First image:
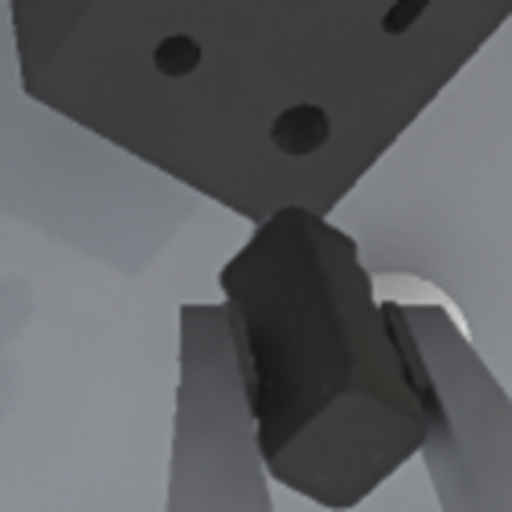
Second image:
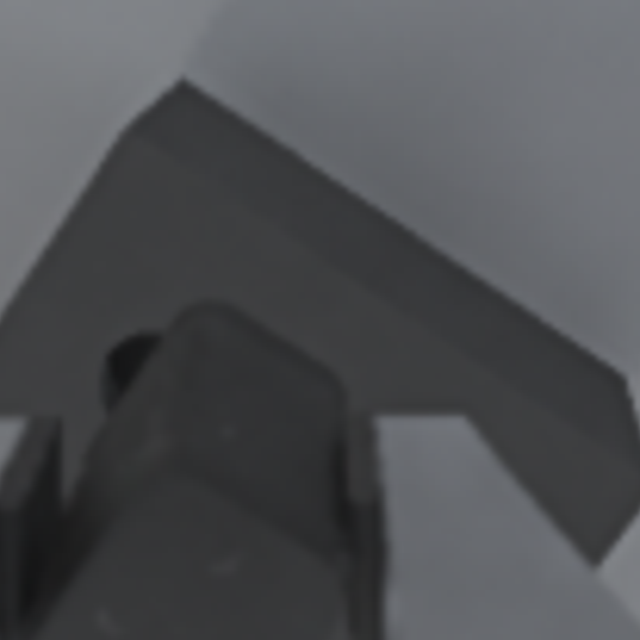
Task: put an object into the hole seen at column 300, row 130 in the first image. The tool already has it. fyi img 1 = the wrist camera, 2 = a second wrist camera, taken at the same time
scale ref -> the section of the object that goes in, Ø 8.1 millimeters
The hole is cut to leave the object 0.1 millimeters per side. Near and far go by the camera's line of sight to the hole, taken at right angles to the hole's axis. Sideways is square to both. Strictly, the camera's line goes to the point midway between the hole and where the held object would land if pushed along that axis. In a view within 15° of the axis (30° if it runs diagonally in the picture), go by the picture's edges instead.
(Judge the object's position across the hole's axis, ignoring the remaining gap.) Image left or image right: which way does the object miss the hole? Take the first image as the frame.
Image left
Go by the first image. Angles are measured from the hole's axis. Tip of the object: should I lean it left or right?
Left.
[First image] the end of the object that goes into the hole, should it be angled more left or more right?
left
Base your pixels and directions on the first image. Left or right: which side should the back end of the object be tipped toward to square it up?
Right
